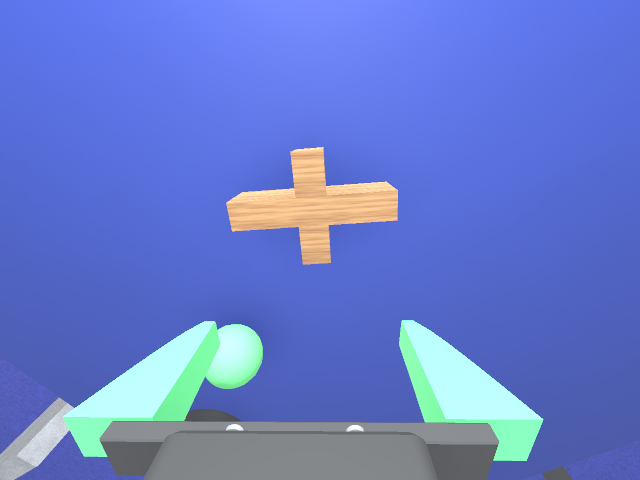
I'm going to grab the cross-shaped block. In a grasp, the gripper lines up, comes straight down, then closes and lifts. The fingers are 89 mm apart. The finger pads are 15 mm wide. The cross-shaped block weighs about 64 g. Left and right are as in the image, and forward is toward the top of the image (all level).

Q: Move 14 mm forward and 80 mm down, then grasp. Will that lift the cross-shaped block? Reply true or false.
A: true

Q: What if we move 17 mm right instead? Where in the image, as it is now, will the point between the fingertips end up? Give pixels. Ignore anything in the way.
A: (342, 333)

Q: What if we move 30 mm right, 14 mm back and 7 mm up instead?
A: (370, 367)

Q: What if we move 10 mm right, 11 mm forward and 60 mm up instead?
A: (330, 457)
